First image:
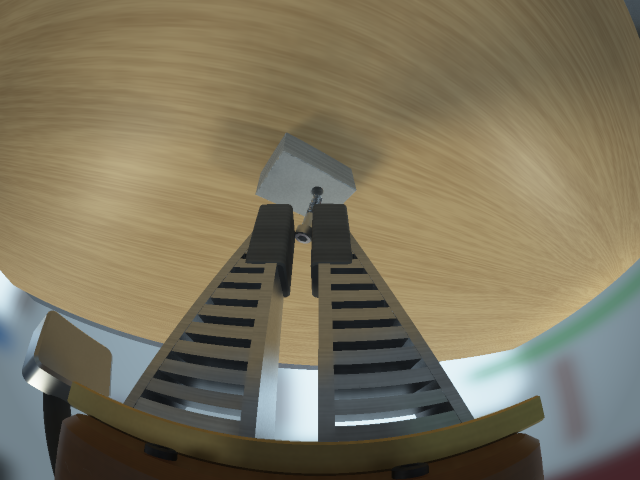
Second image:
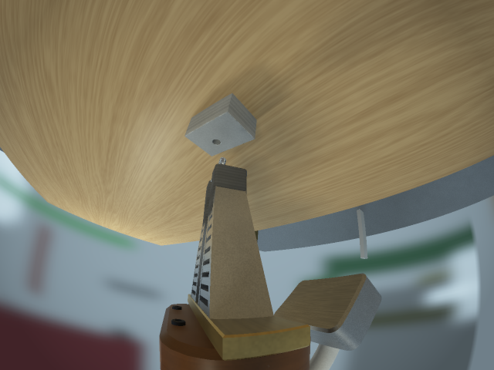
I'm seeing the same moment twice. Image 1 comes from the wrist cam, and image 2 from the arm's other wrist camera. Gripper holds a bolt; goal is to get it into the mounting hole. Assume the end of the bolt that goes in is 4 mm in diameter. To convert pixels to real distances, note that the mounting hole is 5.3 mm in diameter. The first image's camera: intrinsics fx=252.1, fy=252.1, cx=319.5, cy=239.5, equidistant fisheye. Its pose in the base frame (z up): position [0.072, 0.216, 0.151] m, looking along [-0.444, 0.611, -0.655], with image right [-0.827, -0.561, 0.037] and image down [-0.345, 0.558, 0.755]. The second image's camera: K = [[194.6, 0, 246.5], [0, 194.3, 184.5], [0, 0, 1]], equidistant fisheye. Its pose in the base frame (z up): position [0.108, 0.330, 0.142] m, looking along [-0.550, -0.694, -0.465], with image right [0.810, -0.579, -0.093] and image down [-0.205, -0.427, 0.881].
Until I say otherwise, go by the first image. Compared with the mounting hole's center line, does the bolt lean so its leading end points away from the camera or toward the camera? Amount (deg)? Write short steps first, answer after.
Leading end at [317, 197]
10 mm back along its center line: [310, 217]
If it were straight, that would be at [318, 215]
The difference has a component of 1.9 px away from the camera
At about 2.05 px/mm, that's 1.9 / 2.05 = 0.9 mm
Its back end leans asin(0.9 / 10) = 5° that way, so its leading end points toward the camera
Final answer: Toward, 5°
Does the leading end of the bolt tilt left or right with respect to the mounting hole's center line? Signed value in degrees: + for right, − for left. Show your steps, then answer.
Leading end at [317, 197]
10 mm back along its center line: [310, 217]
If it were straight, that would be at [318, 215]
The difference has a component of 8.1 px left
At about 2.84 px/mm, that's 8.1 / 2.84 = 2.9 mm
Its back end leans asin(2.9 / 10) = 17° that way, so its leading end points right
Final answer: 17
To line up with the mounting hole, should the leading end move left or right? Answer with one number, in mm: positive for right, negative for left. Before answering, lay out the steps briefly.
Leading end at [317, 197], mounting hole at [317, 191]
Gap along the axis ≈ 11.6 mm
Pushed straight in, it lands at [316, 180]
Its miss has a component of 0.1 px left
Scale that way ≈ 2.38 px/mm
Offset = 0.1 / 2.38 = 0.0 mm
Final answer: 0.0
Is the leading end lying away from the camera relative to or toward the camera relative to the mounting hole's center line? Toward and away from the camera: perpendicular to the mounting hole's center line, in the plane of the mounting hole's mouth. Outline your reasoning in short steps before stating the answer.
The first image: leading end at [317, 197], mounting hole at [317, 191]
The second image: leading end at [223, 159], mounting hole at [216, 142]
Let g be the gap along the axis, d the offset away from the first image's camera, and s the offset to the right in the first image
s ≈ -0.1 mm
In the first image it looks 2.3 mm out along the axis: 0.62 g + 0.79 d = 2.3
In the second image it looks 9.2 mm out along the axis: 0.78 g - 0.03 d + 0.62 s = 9.2
Solving: g = 11.6 mm, d = -6.2 mm
Final answer: Toward
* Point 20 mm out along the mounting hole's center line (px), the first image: [318, 224]
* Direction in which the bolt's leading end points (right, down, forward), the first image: [0.25, -0.79, 0.55]
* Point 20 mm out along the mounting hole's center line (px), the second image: [210, 169]
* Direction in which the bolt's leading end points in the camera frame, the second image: [0.09, -0.70, 0.71]
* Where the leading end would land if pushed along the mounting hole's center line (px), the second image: [226, 144]
